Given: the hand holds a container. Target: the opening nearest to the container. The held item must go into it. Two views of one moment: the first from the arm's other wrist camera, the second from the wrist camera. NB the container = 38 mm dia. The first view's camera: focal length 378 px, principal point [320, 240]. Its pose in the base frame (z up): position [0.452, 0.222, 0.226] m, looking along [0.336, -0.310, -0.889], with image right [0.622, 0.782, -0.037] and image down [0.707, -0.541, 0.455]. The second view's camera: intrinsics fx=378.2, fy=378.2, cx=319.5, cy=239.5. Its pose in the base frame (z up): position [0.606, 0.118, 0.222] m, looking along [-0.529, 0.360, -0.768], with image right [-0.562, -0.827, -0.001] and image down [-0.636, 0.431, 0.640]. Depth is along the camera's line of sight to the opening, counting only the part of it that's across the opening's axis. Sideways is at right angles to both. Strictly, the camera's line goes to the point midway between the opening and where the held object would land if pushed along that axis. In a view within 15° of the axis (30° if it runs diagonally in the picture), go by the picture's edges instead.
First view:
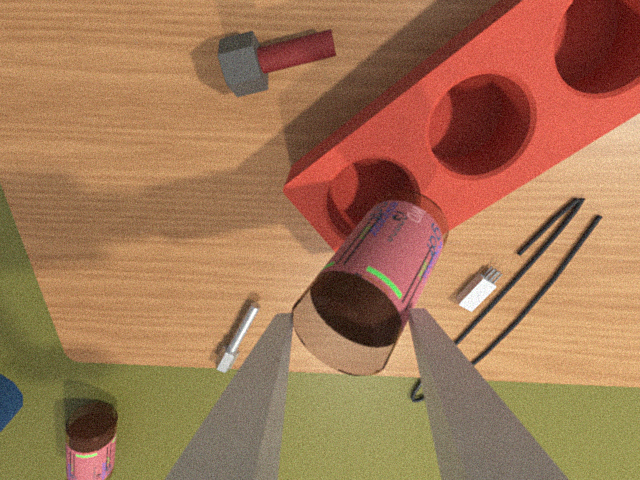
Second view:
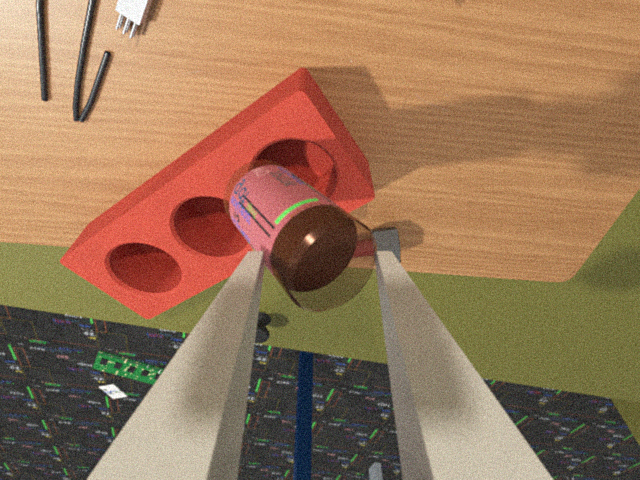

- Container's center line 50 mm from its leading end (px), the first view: [367, 289]
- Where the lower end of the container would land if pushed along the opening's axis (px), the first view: [403, 207]
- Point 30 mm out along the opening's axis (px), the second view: [291, 212]
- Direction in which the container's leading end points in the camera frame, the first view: [0.50, -0.56, 0.67]
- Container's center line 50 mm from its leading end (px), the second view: [302, 236]
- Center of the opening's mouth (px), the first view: [371, 203]
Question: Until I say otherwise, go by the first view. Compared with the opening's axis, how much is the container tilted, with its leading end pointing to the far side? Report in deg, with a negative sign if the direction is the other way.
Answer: -0.9
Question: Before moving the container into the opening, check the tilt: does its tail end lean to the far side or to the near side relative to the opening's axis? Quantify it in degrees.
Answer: Far side, 0.9 deg
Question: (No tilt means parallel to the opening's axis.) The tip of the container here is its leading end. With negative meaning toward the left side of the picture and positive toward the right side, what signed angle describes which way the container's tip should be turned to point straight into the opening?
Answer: -30.1°
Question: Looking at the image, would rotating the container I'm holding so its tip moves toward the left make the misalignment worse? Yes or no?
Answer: No
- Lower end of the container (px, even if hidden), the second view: [259, 195]
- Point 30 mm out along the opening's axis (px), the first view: [376, 228]
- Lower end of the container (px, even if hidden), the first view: [410, 223]
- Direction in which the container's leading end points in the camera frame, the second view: [-0.48, -0.43, 0.76]
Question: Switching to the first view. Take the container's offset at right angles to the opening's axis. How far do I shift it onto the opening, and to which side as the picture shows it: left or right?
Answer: 15 mm to the left
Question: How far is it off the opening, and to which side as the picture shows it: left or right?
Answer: 15 mm to the right
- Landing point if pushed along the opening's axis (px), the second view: [263, 175]
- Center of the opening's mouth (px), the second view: [294, 180]
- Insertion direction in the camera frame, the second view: [0.00, -0.64, 0.77]
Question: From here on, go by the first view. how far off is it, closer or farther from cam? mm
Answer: farther, 8 mm
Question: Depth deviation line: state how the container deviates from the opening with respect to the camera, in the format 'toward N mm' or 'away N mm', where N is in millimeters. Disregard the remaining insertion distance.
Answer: away 8 mm
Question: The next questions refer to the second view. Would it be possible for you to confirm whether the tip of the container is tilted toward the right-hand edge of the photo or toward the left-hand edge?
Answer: It is tilted toward the left-hand edge.
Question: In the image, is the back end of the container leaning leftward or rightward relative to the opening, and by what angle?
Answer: Rightward, 25.7°
